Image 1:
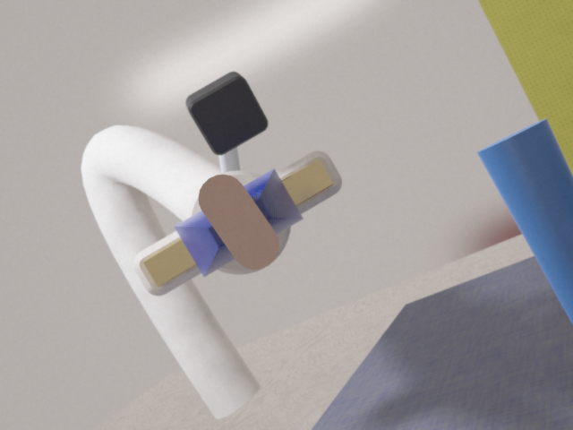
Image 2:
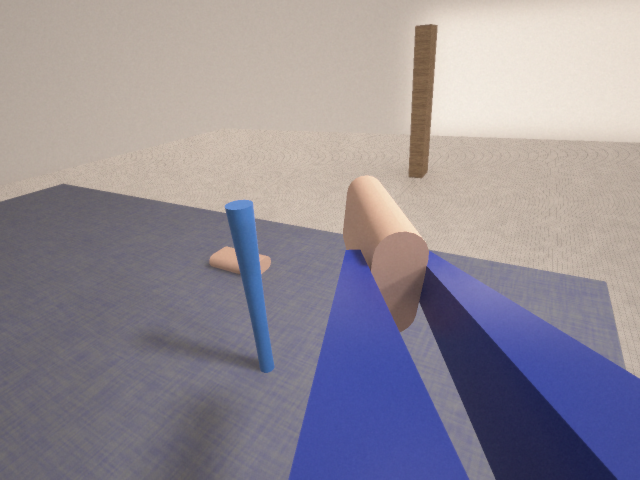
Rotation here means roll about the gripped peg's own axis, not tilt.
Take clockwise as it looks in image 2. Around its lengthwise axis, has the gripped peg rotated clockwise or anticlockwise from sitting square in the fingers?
Clockwise
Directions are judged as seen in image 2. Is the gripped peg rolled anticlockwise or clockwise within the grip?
Clockwise
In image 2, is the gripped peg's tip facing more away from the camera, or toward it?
Away
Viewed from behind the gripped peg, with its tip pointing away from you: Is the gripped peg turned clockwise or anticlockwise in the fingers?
Clockwise
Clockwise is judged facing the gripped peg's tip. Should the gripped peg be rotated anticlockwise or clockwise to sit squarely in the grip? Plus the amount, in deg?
4° clockwise
